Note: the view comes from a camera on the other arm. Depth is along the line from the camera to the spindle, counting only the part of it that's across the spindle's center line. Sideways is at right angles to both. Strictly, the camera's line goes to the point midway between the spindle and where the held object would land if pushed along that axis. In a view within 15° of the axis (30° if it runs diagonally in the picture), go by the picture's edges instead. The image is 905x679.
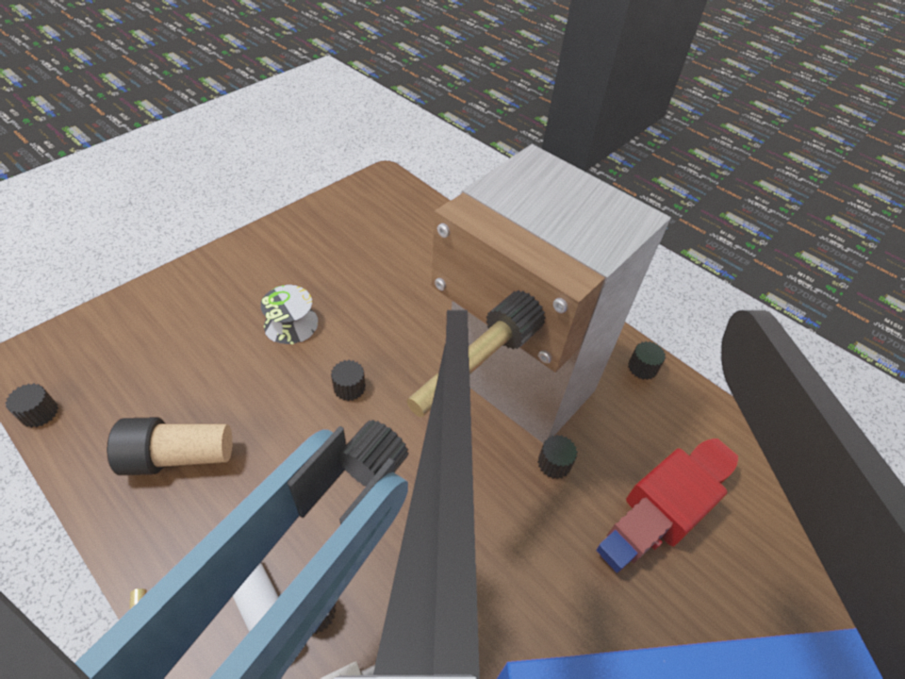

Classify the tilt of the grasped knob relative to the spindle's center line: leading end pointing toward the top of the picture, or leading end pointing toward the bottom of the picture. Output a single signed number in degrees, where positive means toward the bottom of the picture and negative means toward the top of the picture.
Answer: -8
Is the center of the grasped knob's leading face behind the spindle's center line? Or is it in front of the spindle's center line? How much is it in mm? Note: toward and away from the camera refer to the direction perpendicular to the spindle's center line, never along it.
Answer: 3.3 mm behind
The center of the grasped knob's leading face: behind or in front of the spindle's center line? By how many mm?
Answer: 3.3 mm behind
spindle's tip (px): x=415, y=408
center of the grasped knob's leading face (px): x=387, y=439
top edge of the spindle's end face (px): x=407, y=399
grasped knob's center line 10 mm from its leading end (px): x=366, y=463
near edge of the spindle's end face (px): x=418, y=404
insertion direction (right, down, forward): [0.66, -0.56, 0.50]
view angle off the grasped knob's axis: 68 degrees
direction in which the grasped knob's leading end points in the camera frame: [0.55, -0.63, 0.55]
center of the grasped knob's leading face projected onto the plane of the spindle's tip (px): x=415, y=414
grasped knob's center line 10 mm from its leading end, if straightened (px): x=362, y=460
